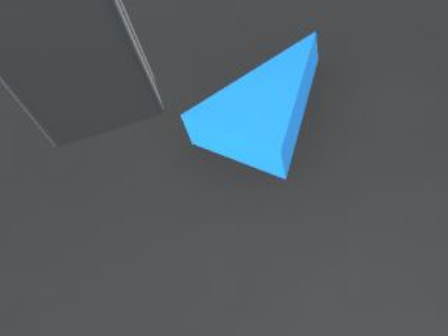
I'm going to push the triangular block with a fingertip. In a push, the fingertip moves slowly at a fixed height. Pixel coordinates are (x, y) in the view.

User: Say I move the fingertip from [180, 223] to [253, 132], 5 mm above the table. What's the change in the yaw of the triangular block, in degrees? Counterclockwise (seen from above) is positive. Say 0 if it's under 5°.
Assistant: 0
